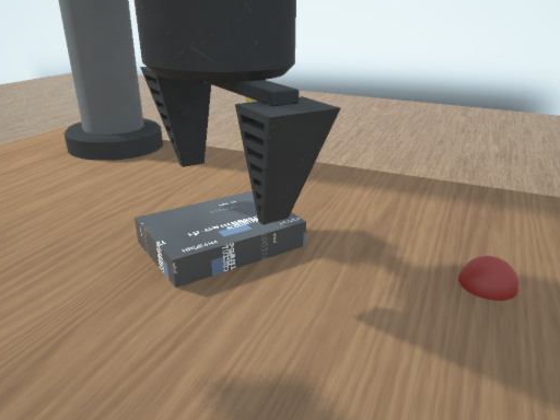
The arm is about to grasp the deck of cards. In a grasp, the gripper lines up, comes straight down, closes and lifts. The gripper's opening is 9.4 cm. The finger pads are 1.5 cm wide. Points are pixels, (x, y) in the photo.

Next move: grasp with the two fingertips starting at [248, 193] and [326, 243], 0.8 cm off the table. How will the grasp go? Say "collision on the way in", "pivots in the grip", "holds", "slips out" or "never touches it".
holds
